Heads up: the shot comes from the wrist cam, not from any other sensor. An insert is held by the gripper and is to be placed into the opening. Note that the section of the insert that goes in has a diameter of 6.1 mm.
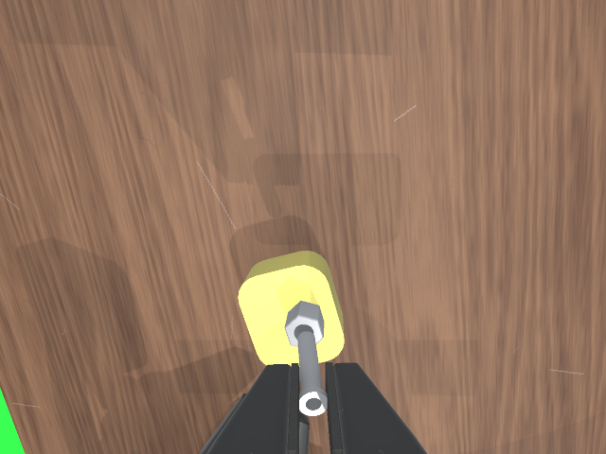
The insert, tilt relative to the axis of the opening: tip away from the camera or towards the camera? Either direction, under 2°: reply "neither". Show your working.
If it were straight, the insert would be seen about 32° from end-on
It's seen about 36° from end-on
Its back end leans 36 - 32 = 4° away from the camera, so its tip points towards the camera
Answer: towards
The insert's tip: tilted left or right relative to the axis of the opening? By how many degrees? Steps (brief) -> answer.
Tip at [306, 338]
20 mm back along its center line: [310, 379]
If it were straight, that would be at [301, 375]
The difference has a component of 9.4 px right
At about 3.38 px/mm, that's 9.4 / 3.38 = 2.8 mm
Its back end leans asin(2.8 / 20) = 8° that way, so its tip points left
Answer: left, 8°
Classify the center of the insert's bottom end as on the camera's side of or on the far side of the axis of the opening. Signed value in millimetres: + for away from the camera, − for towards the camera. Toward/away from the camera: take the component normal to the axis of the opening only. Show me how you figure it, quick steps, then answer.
Tip at [306, 338], opening at [303, 333]
Gap along the axis ≈ 11.3 mm
Pushed straight in, it lands at [308, 322]
Its miss has a component of 11.1 px towards the camera
Scale that way ≈ 2.37 px/mm
Offset = 11.1 / 2.37 = 4.7 mm
Answer: -4.7
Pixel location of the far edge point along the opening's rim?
[302, 342]
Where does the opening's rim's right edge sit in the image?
[313, 334]
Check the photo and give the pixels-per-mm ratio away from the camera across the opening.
2.4
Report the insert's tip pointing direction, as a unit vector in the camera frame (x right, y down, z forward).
[-0.06, -0.33, 0.94]
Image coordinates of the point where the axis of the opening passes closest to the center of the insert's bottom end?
[301, 350]
